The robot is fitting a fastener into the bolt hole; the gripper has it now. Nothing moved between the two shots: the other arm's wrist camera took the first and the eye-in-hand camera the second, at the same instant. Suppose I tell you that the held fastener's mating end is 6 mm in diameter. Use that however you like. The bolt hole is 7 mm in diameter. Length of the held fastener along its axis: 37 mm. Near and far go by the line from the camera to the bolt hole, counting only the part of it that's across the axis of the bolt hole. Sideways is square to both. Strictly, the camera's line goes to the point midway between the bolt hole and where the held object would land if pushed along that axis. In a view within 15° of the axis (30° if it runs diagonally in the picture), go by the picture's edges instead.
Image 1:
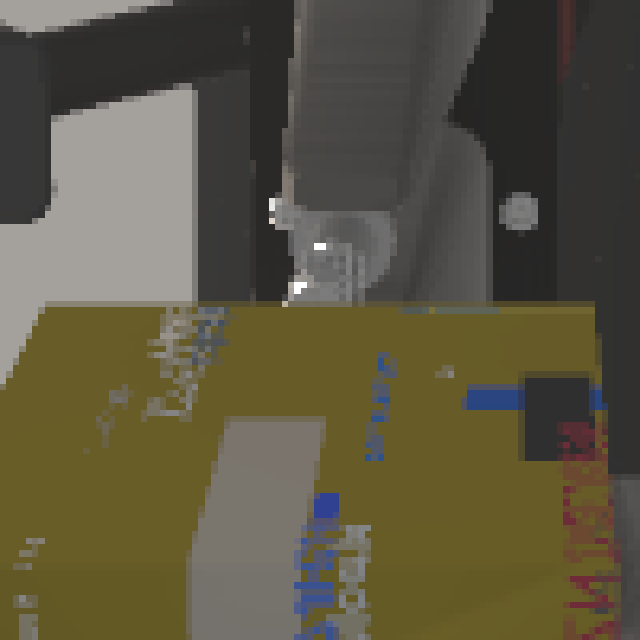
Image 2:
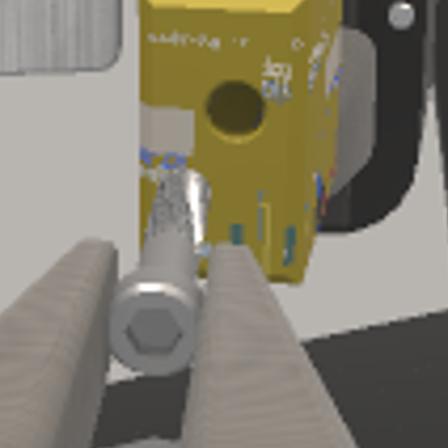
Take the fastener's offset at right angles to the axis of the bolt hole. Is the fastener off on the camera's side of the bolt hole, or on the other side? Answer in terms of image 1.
the camera's side

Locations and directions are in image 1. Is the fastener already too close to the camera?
Yes

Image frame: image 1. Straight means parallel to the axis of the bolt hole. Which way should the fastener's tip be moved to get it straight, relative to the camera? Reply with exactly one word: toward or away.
away

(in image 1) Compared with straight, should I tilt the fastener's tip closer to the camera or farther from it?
Farther from the camera.

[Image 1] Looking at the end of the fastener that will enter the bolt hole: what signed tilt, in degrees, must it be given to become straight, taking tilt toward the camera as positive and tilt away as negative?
-5°

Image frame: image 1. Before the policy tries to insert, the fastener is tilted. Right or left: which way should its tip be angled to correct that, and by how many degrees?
Right, 2 degrees

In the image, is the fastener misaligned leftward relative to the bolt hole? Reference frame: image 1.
No

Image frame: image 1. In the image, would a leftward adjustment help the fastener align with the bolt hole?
Yes
